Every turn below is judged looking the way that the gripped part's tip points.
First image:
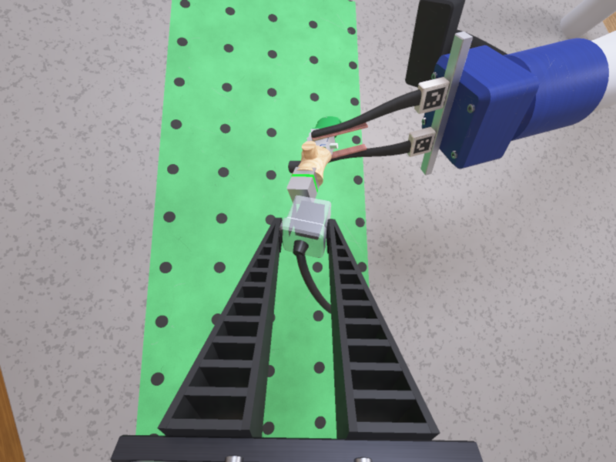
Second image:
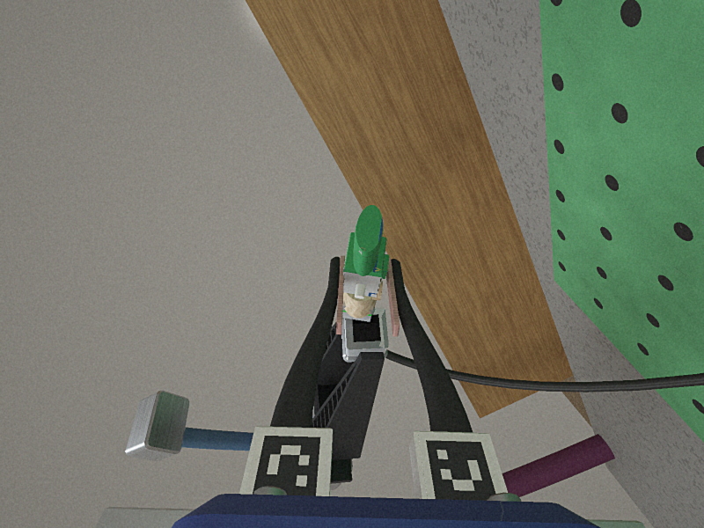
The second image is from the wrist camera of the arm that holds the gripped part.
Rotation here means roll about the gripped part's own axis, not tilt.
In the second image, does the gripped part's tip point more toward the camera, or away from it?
Away
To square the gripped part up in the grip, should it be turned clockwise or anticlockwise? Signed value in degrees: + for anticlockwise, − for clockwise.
+7
